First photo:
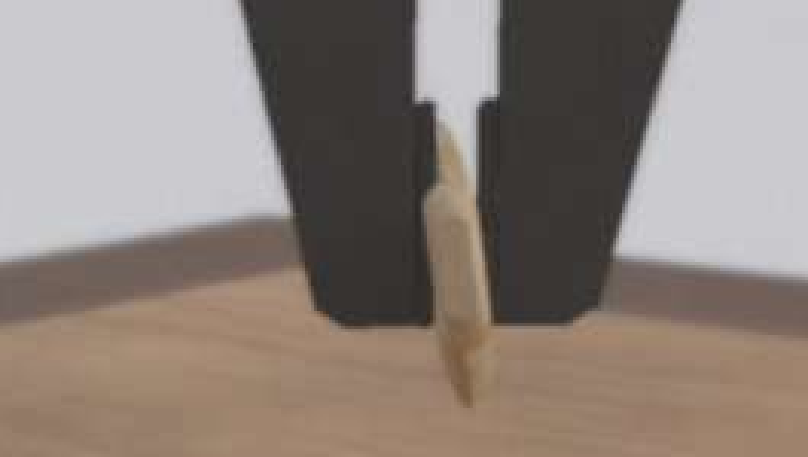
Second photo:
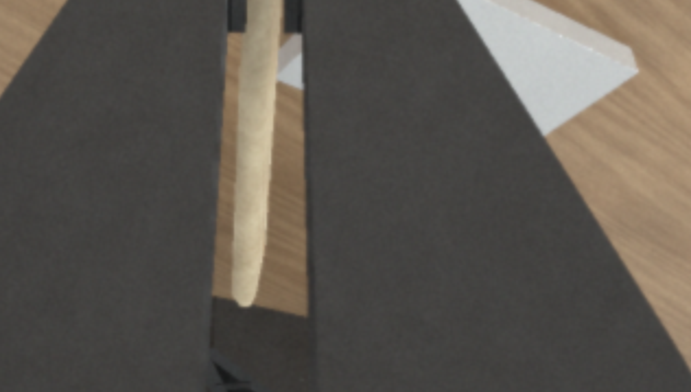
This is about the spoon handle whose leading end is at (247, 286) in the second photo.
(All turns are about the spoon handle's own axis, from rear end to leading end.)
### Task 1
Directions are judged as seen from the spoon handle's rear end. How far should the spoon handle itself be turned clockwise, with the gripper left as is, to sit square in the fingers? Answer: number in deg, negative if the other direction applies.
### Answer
-8.3
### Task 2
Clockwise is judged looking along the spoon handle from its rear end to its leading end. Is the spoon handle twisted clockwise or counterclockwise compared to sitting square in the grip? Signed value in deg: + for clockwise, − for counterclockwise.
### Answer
+8.3
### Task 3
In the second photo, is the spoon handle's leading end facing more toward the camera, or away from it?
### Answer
away
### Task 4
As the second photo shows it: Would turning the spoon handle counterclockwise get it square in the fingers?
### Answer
yes
